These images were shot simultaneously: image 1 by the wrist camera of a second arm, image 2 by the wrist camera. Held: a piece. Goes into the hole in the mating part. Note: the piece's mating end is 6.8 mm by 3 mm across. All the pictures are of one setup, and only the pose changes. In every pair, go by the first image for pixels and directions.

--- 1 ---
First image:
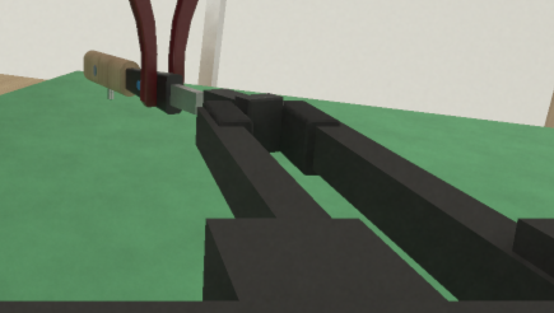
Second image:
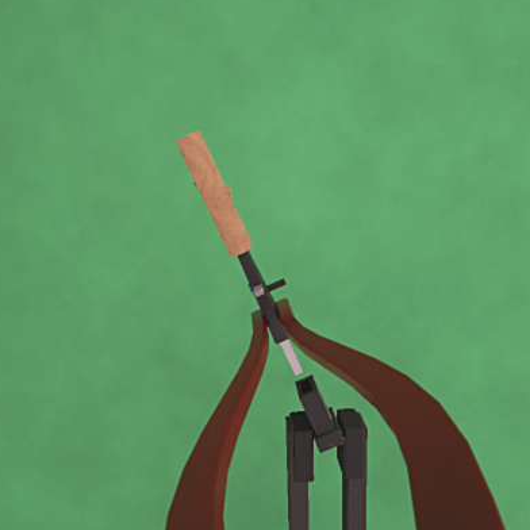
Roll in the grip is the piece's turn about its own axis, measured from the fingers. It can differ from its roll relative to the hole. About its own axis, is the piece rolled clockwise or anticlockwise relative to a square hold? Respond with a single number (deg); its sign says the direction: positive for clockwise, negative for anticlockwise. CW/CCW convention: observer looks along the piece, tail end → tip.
0
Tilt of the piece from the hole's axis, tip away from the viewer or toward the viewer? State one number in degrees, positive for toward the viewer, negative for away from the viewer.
0
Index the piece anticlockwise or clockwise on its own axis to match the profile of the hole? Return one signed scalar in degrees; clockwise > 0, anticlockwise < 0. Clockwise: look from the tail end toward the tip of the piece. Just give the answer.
0

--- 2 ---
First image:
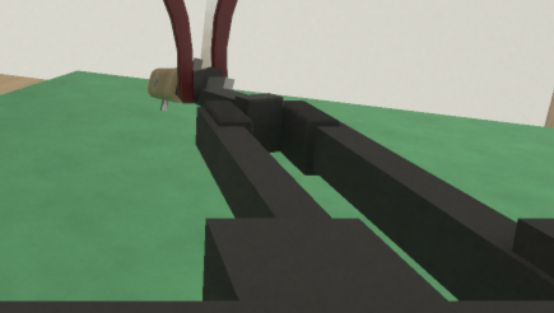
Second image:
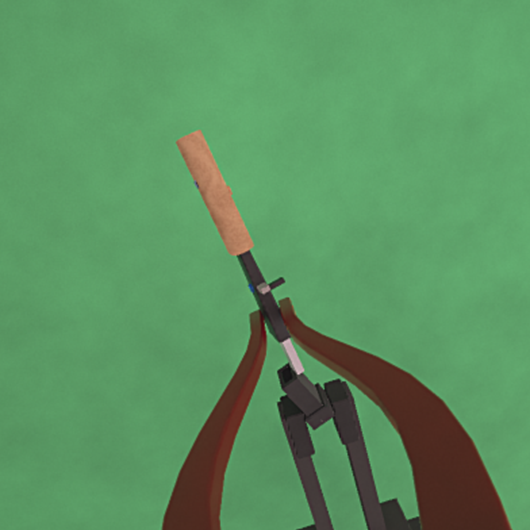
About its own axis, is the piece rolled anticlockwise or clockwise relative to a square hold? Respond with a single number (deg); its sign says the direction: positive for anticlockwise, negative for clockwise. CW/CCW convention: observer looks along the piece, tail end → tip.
15
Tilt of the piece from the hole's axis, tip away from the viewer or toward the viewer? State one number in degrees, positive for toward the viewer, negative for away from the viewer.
16
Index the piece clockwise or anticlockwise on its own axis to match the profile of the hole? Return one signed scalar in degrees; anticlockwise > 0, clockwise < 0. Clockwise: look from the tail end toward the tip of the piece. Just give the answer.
-15

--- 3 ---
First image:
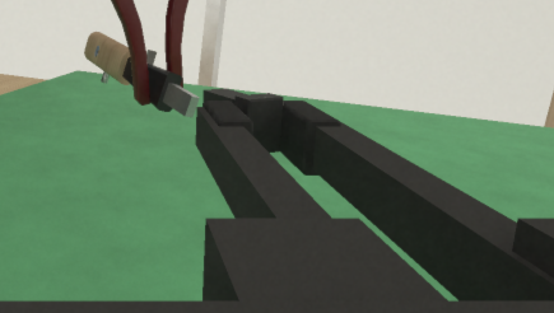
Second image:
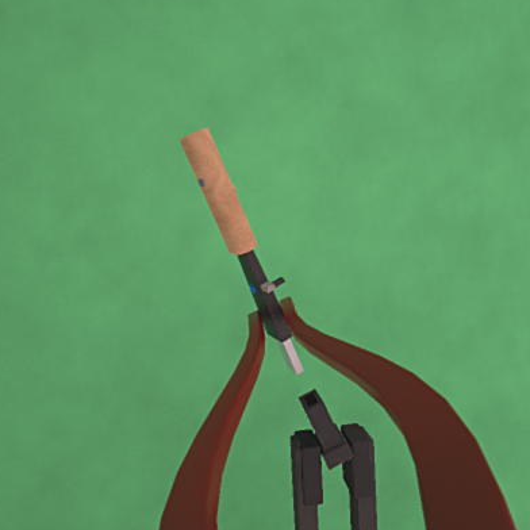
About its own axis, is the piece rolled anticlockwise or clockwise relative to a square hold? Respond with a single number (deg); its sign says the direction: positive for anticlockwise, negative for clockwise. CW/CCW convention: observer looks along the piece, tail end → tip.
24
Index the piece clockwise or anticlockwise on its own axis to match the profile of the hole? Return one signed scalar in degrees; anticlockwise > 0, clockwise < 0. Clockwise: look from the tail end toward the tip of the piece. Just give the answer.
-16

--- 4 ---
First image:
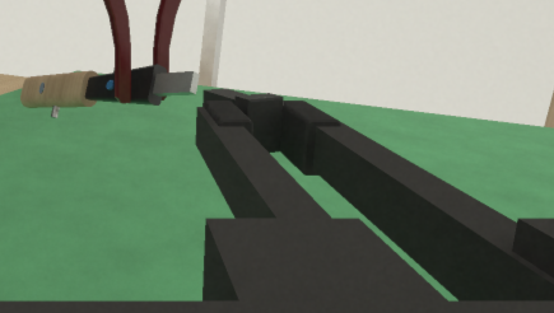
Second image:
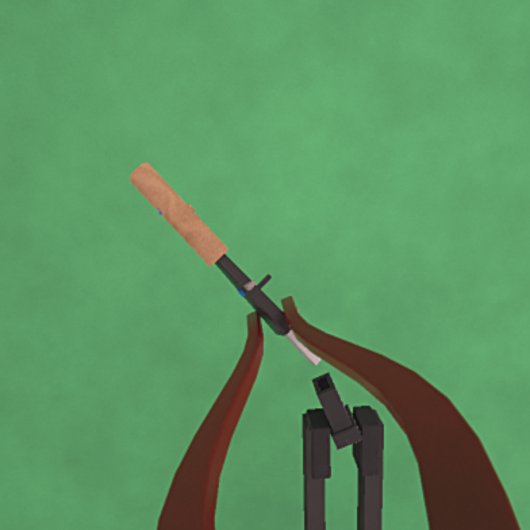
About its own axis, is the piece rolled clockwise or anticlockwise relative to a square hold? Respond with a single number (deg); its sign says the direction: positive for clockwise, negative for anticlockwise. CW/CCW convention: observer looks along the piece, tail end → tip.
-20
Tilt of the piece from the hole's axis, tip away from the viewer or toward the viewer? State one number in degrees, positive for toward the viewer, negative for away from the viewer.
-15
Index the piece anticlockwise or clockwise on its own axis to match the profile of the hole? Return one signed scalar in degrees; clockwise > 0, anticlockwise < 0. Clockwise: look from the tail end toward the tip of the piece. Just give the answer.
22
